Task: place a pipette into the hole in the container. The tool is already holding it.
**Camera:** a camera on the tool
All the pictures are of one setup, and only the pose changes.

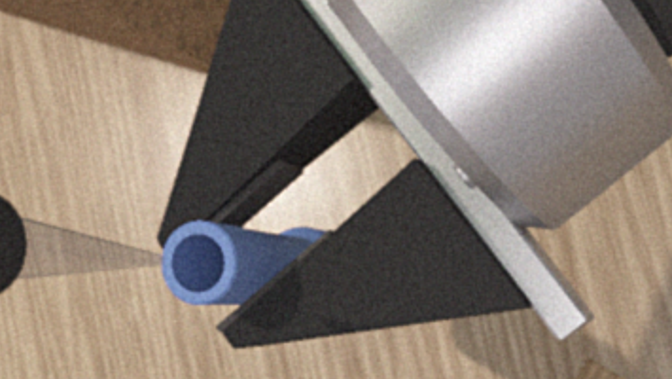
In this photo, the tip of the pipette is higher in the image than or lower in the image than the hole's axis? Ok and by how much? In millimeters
0 mm

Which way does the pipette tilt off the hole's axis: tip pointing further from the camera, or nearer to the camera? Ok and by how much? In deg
0°
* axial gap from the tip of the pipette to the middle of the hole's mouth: 11 mm

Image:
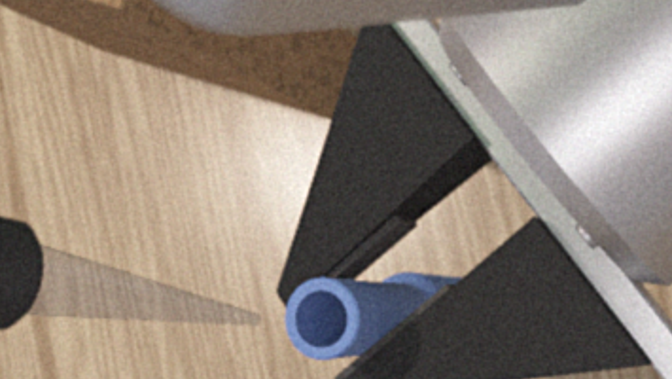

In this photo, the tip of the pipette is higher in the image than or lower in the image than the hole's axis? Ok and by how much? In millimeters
0 mm

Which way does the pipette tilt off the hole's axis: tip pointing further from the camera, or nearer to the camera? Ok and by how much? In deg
nearer, 19°
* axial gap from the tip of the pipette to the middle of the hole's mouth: 23 mm

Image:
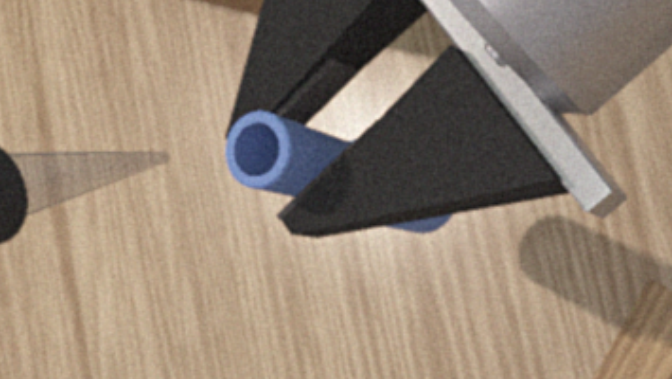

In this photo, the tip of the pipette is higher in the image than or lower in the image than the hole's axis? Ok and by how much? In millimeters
lower, 5 mm

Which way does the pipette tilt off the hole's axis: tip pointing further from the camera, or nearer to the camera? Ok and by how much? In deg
further, 9°
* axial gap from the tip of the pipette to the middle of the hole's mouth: 27 mm

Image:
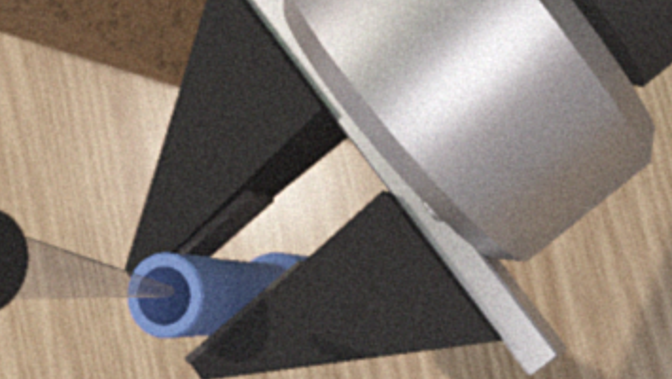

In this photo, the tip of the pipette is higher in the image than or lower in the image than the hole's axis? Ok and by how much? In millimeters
higher, 1 mm

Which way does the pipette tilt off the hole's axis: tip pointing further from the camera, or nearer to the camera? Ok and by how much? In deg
nearer, 2°
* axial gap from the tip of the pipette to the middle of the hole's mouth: 8 mm

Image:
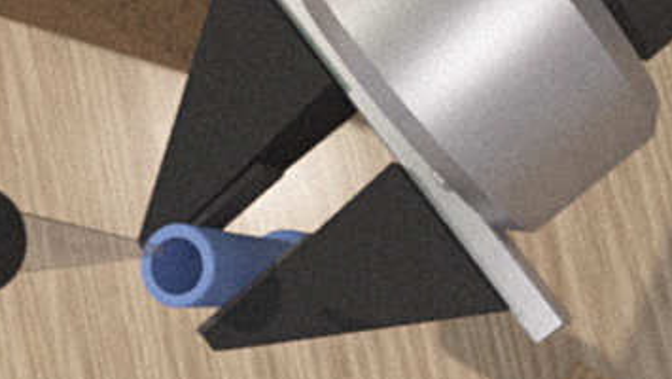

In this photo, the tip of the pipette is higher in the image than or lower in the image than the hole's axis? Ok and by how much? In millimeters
higher, 2 mm
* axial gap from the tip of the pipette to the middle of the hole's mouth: 10 mm

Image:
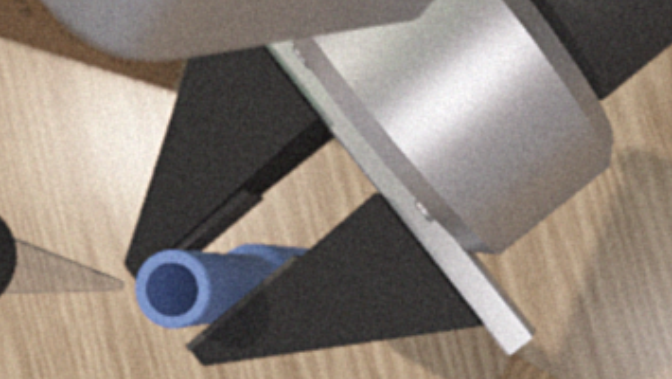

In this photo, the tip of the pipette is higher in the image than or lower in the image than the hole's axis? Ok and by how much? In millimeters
higher, 1 mm

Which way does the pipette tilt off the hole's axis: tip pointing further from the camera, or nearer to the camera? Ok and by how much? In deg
further, 1°
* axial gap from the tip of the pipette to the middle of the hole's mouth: 20 mm

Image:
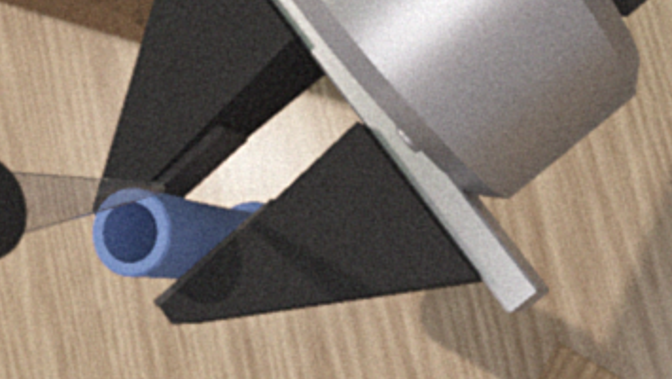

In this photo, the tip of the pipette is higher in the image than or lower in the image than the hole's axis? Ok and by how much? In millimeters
higher, 7 mm
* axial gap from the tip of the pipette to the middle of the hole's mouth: 3 mm

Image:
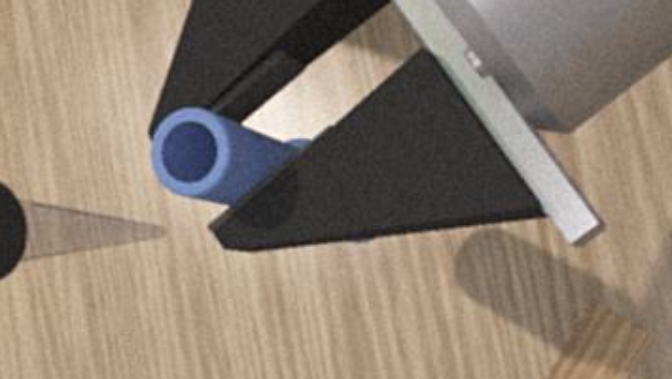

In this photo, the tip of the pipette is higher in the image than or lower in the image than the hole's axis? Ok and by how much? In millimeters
lower, 13 mm
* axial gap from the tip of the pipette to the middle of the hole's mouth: 3 mm
